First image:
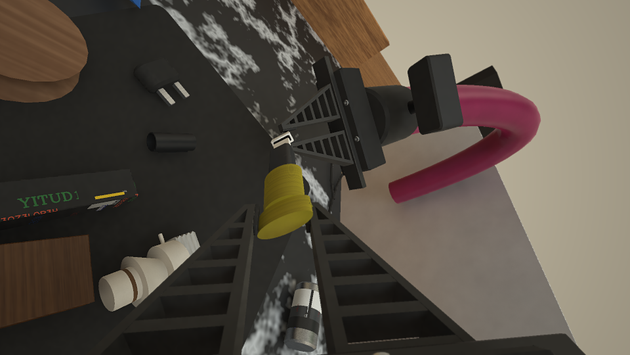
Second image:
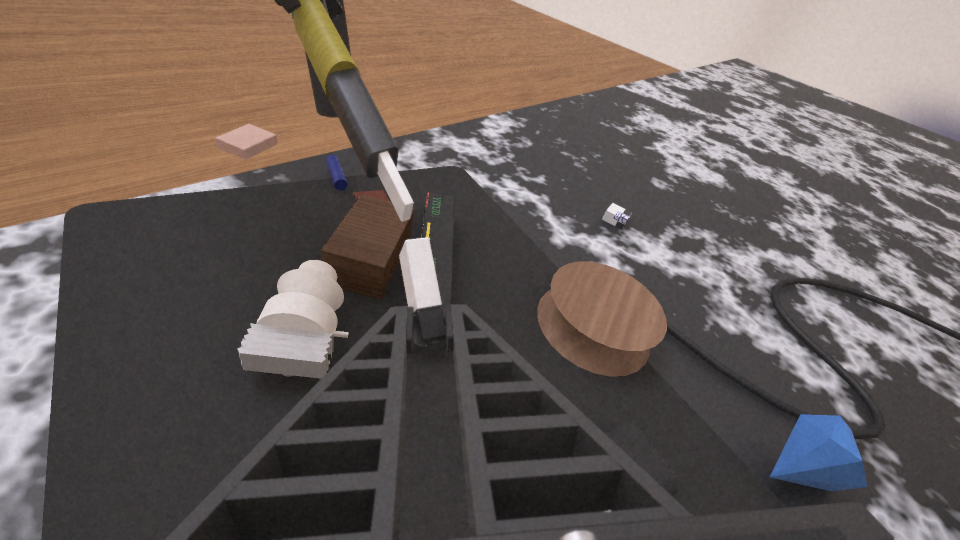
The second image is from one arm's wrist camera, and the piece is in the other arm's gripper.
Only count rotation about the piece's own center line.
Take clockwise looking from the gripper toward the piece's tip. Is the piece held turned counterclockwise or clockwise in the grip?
counterclockwise
